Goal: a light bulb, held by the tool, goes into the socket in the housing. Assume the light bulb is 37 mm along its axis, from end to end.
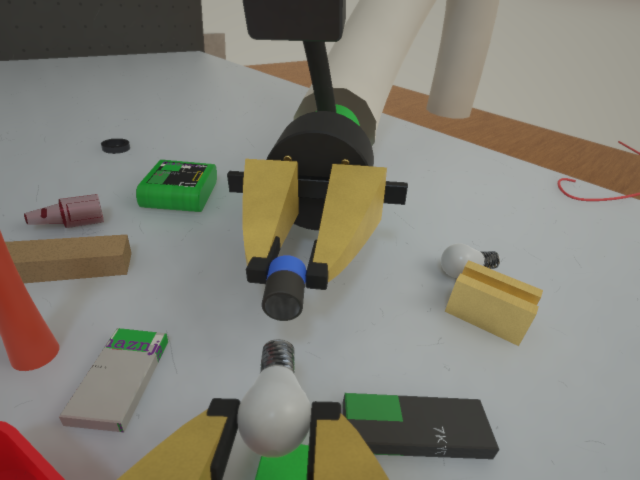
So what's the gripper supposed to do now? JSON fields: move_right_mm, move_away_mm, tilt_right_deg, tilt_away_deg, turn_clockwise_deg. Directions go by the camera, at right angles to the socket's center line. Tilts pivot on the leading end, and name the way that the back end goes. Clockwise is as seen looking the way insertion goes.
{"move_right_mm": -1.0, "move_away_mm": -6.0, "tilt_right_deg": -4, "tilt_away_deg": 1, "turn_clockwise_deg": 0}
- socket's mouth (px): (282, 307)
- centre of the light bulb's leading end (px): (278, 349)
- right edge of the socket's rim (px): (299, 309)
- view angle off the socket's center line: 45°
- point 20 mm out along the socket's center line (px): (275, 348)
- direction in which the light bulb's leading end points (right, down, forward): [-0.04, -0.57, 0.82]
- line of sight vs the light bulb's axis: 50°
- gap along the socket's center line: 15 mm
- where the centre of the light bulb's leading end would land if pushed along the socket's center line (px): (283, 318)
